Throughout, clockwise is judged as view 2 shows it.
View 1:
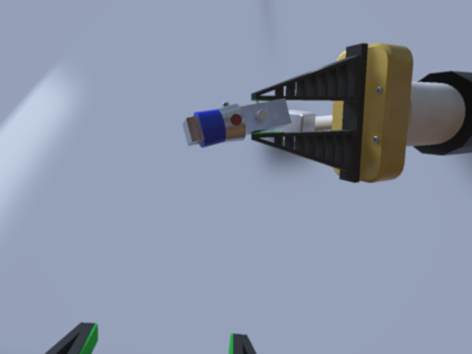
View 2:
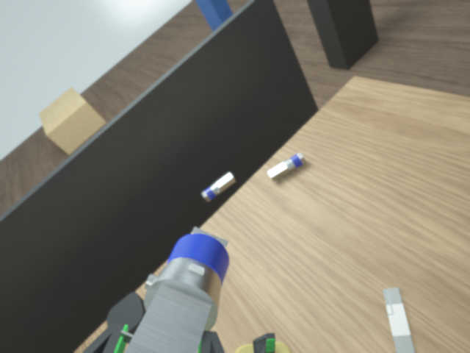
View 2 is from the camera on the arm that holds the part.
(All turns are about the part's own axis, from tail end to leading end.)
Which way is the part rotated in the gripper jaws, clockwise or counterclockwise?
Clockwise
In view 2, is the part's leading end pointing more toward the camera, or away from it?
Away
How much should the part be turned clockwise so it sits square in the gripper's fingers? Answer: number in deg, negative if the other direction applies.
-15
